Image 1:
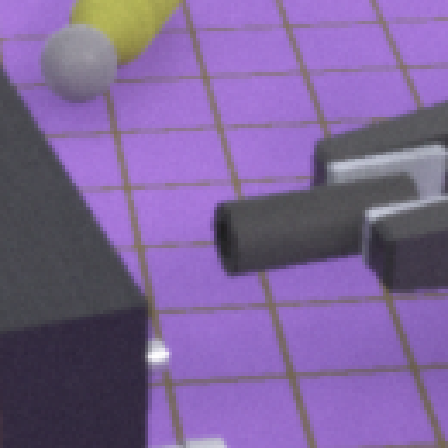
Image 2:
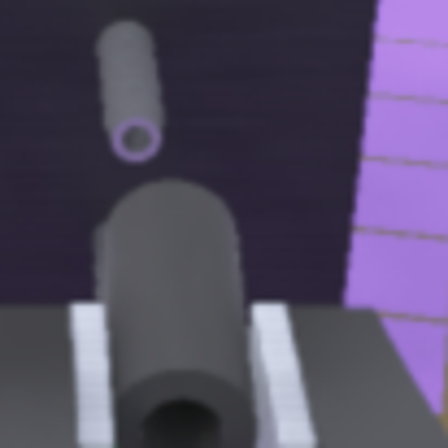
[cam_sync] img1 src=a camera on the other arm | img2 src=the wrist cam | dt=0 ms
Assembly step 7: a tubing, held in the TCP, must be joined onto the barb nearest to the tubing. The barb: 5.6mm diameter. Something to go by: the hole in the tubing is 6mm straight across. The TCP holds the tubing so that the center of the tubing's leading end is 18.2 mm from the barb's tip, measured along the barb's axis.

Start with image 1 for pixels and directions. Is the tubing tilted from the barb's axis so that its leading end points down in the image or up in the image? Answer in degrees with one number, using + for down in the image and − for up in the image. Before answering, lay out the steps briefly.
Leading end at (224, 239)
20 mm back along its center line: (352, 218)
If it were straight, that would be at (350, 216)
The difference has a component of 2.5 px down in the image
At about 6.81 px/mm, that's 2.5 / 6.81 = 0.4 mm
Its back end leans asin(0.4 / 20) = 1° that way, so its leading end points up in the image
Final answer: -1

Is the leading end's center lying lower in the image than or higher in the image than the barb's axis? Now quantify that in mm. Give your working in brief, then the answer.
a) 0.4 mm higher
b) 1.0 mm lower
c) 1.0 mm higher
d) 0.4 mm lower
Leading end at (224, 239), barb at (109, 268)
Gap along the axis ≈ 18.2 mm
Pushed straight on, it lands at (105, 261)
Its miss has a component of 7.0 px up in the image
Scale that way ≈ 7.06 px/mm
Offset = 7.0 / 7.06 = 1.0 mm
Final answer: c

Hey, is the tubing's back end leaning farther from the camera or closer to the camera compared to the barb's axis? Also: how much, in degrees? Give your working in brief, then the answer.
Leading end at (224, 239)
20 mm back along its center line: (352, 218)
If it were straight, that would be at (350, 216)
The difference has a component of 1.7 px closer to the camera
At about 2.58 px/mm, that's 1.7 / 2.58 = 0.7 mm
Its back end leans asin(0.7 / 20) = 2° that way, so its leading end points farther from the camera
Final answer: 2° closer

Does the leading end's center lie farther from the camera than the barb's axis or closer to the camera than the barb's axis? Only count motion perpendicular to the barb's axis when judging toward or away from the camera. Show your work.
Image 1: leading end at (224, 239), barb at (109, 268)
Image 2: leading end at (169, 237), barb at (136, 139)
Let g be the gap along the axis, d the offset away from image 1's camera, and s the offset downward in image 1
s ≈ -1.0 mm
In image 1 it looks 17.1 mm out along the axis: 0.96 g - 0.26 d = 17.1
In image 2 it looks 1.8 mm across the axis (right is positive): 0.73 d - 0.68 s = 1.8
Solving: g = 18.2 mm, d = 1.5 mm
Final answer: Farther
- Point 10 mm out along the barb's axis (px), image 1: (175, 255)
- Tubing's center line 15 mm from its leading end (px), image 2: (175, 331)
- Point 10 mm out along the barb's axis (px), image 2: (142, 190)
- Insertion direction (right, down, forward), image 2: [0.00, -0.57, 0.82]
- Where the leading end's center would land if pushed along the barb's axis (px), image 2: (156, 140)
